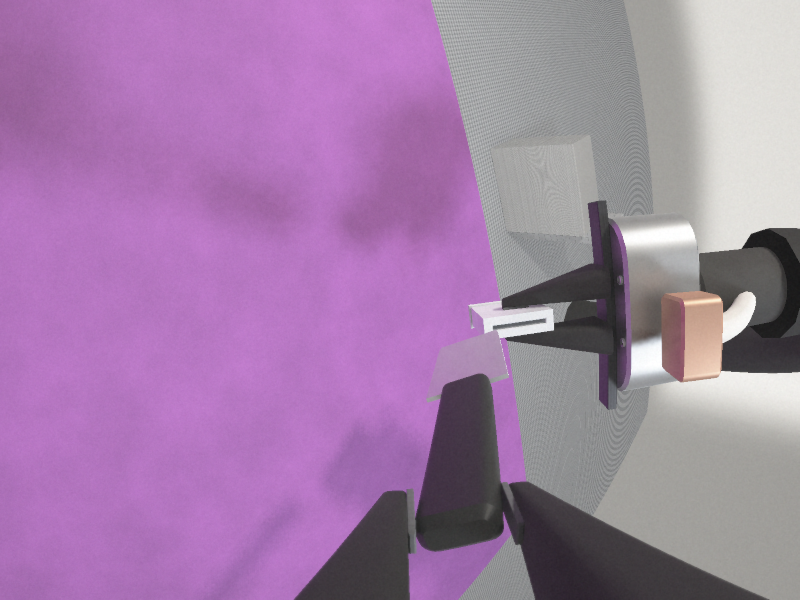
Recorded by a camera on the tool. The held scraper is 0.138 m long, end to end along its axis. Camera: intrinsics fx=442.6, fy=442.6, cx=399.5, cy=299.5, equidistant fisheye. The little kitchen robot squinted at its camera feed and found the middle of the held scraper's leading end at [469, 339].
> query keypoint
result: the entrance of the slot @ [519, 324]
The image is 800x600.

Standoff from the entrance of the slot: 20.4 mm
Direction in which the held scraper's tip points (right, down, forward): [0.16, -0.16, 0.97]

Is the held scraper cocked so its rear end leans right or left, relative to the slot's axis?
Left

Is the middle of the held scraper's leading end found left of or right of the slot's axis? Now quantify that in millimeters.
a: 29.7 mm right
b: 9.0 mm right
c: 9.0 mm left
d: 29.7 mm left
d

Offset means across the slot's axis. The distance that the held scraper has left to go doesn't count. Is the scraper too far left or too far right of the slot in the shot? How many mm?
Left, 29.7 mm

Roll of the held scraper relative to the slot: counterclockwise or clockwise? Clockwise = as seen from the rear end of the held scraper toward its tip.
Counterclockwise

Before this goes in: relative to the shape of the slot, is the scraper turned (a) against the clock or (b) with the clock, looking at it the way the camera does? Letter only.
a

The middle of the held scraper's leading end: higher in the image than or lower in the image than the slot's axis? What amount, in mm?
Lower, 3.0 mm

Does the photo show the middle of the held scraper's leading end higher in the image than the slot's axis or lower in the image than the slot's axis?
Lower
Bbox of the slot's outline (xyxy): [492, 318, 545, 330]

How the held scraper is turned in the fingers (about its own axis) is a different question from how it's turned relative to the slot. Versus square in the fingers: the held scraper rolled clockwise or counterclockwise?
Counterclockwise
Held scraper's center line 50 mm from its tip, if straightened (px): [490, 369]

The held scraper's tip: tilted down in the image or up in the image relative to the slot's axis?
Up

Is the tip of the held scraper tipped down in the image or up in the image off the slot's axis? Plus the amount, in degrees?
Up, 2 deg
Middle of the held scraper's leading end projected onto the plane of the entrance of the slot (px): [462, 330]
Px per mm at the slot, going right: 1.8
